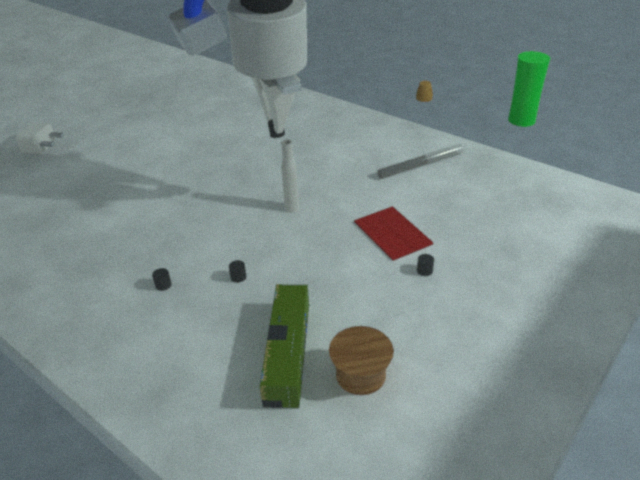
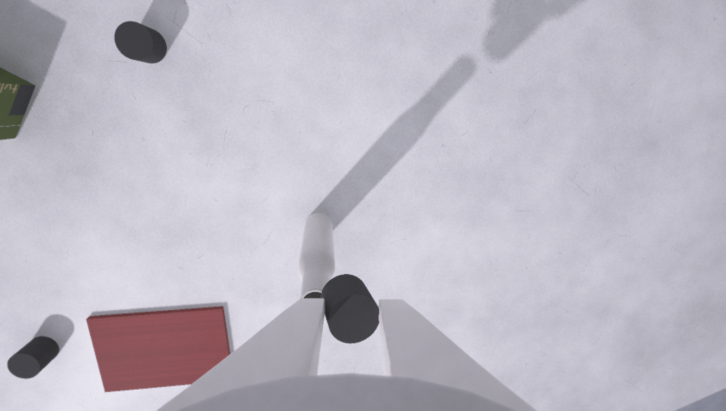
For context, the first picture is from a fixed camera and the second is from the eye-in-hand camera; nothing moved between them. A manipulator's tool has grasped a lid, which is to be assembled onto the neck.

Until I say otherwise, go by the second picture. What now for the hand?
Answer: Swing the lid's tail end 9 deg left and 2 deg away from the camera, pivoting on its leading end. Shift the lid 9.1 mm left and 4.7 mm away from the camera. Then slide it straight on.
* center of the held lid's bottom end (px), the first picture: (277, 135)
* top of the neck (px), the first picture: (286, 142)
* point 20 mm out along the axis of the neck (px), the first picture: (285, 123)
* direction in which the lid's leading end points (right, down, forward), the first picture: [0.14, 0.84, 0.53]
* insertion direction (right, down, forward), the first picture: [0.04, 0.77, 0.63]
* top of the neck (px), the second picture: (315, 303)
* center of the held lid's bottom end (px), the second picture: (343, 295)
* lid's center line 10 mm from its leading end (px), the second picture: (351, 311)
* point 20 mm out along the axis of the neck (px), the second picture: (313, 342)
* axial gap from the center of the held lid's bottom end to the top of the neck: 4.3 mm
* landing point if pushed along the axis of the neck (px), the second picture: (343, 289)
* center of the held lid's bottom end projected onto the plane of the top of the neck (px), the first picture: (278, 139)
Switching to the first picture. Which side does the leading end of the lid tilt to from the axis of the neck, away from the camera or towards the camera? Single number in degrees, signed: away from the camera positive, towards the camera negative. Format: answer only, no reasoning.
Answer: -7
